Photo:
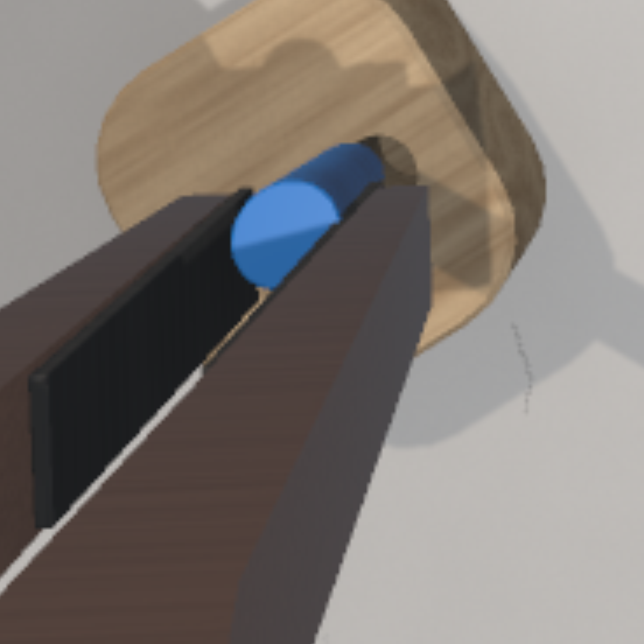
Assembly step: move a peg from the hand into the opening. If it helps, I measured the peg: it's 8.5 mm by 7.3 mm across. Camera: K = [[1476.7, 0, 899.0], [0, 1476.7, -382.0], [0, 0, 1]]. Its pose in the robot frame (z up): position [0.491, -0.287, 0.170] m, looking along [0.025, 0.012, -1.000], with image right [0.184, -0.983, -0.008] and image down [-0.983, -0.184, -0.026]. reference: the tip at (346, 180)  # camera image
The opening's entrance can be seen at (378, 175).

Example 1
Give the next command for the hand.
Tilt the peg's rear end 15° left and 14° down in the image, pivoting on its tip. Move the peg 1.1 mm right and 1.5 mm down in the image. Then guide it straight in.
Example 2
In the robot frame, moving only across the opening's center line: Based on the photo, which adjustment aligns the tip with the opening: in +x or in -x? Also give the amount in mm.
-x, 1.3 mm
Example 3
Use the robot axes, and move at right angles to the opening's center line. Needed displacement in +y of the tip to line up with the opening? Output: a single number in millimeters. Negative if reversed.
-1.3
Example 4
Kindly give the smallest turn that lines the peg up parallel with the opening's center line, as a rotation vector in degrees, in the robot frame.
[-13, -17, 0]
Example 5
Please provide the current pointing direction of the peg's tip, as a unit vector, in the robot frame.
[-0.29, 0.21, -0.93]
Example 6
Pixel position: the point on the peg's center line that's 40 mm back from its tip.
(298, 224)
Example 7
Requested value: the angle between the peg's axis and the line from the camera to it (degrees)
6°
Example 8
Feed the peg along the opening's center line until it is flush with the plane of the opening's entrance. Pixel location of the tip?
(368, 160)
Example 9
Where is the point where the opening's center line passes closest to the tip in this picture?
(356, 196)
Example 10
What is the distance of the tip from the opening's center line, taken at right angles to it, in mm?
1.9 mm
